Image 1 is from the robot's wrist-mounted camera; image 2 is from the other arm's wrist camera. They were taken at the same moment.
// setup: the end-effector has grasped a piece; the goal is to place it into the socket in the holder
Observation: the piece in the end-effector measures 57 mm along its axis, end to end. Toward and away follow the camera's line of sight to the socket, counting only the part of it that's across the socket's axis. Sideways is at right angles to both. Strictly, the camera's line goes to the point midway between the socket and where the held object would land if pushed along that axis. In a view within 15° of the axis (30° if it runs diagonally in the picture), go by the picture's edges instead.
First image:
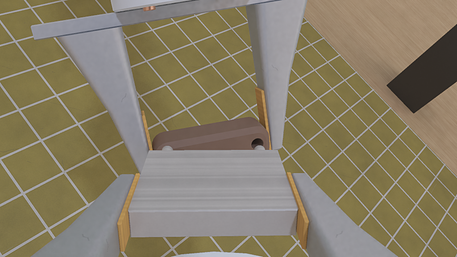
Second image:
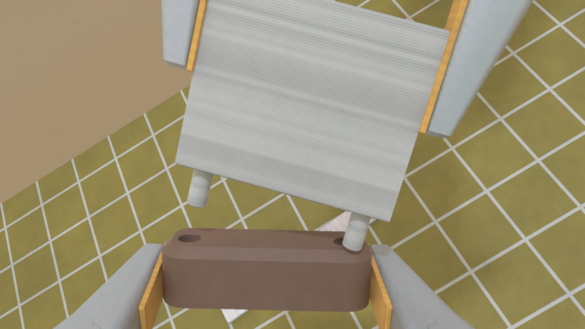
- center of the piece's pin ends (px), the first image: (213, 150)
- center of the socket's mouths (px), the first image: (215, 152)
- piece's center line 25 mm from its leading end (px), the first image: (213, 176)
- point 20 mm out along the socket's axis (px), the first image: (226, 171)
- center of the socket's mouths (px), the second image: (267, 239)
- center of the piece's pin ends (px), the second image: (273, 226)
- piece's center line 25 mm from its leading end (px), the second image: (297, 133)
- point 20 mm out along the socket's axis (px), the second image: (268, 166)
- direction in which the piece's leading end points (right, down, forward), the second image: [-0.25, 0.94, 0.24]
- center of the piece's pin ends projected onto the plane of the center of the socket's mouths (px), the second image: (273, 245)
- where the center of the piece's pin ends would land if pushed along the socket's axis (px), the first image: (211, 145)
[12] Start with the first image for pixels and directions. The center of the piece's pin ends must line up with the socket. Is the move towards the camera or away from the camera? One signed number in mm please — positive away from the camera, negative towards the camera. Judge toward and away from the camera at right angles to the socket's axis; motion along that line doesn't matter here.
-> 4
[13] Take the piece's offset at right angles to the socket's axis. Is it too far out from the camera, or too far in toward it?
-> Too far in toward the camera, 4 mm.
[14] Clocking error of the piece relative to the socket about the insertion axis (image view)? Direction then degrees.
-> CW 6 deg
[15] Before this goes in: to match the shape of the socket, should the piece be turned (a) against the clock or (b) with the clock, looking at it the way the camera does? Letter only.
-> a
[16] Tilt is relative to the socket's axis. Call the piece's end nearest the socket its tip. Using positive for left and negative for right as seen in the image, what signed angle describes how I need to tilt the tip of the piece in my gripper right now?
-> 12°
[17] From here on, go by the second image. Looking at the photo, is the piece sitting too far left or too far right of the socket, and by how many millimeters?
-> Too far right, 1 mm
